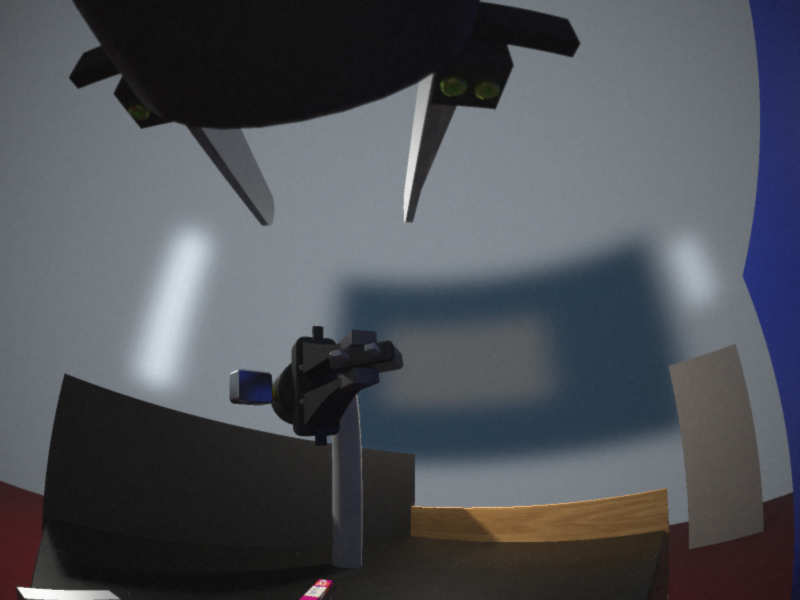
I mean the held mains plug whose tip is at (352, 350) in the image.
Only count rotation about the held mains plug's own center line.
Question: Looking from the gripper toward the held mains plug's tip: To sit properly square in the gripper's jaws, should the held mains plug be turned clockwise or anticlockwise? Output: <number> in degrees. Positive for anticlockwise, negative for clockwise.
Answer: 4
